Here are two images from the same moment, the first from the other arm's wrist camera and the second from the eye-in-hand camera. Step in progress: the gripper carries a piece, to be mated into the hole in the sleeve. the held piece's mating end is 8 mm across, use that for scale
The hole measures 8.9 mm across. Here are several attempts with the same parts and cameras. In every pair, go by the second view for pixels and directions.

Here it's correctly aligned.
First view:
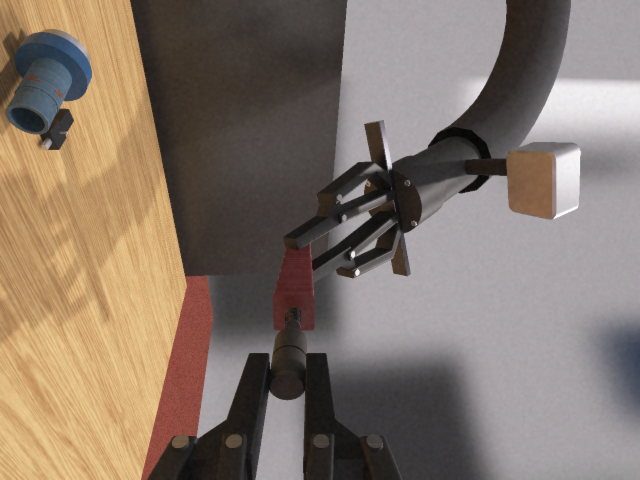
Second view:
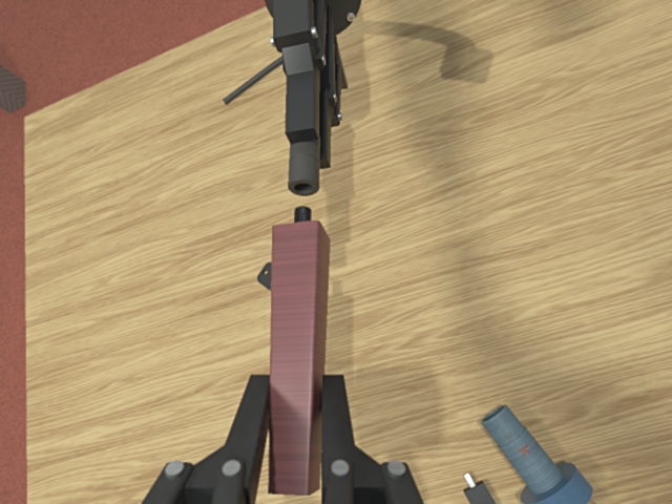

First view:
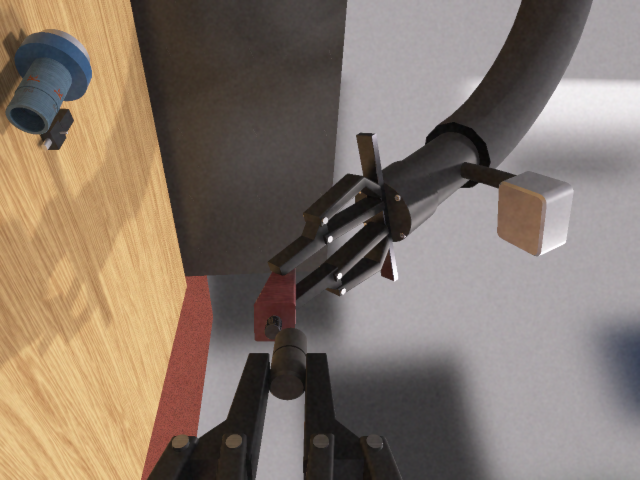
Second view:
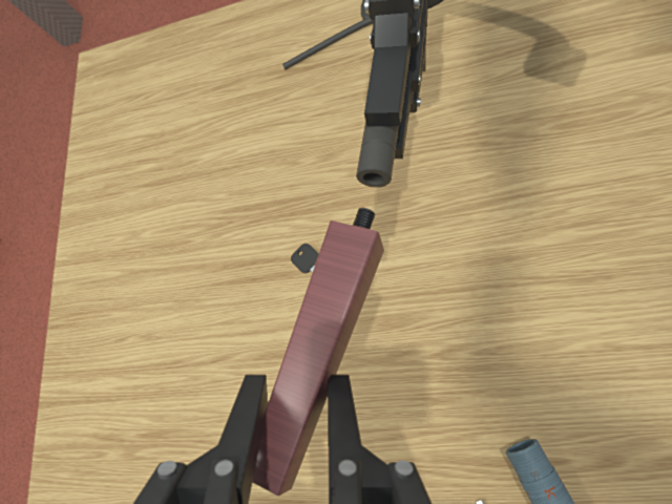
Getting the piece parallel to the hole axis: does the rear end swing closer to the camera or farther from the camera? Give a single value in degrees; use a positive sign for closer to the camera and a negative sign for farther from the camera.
3
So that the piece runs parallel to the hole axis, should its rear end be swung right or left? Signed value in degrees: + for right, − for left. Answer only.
10
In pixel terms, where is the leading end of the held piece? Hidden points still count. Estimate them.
[366, 211]
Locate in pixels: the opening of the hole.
[373, 178]
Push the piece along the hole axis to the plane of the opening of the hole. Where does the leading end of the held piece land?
[370, 190]

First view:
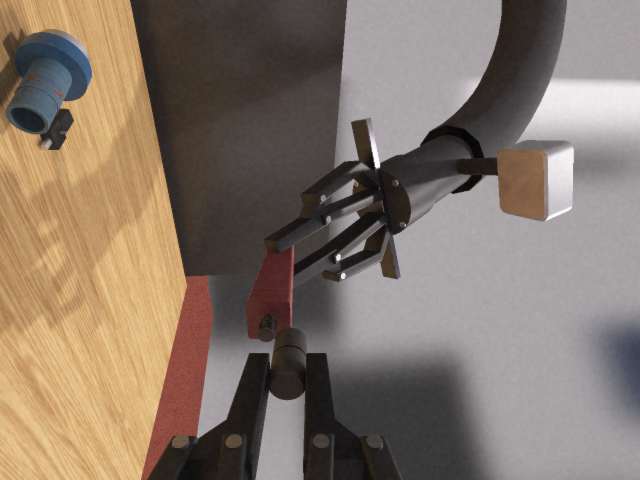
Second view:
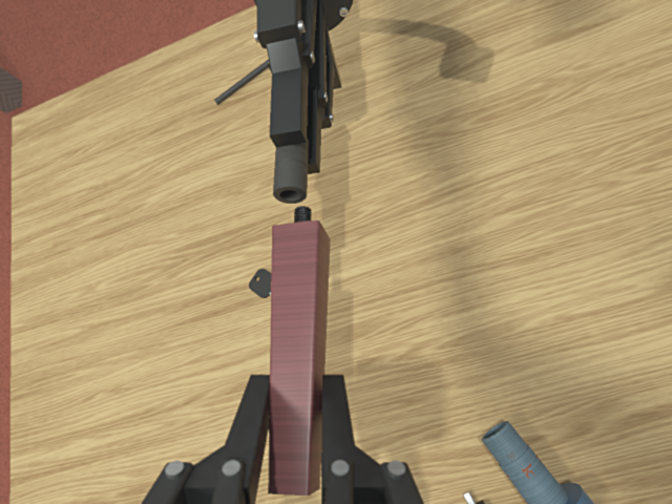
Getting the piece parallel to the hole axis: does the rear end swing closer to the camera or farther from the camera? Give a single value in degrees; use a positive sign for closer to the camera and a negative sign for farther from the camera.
0
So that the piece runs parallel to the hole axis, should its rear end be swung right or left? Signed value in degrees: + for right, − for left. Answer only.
0
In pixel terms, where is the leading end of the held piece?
[303, 209]
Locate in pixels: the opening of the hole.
[289, 195]
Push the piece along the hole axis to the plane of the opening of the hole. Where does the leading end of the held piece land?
[303, 208]
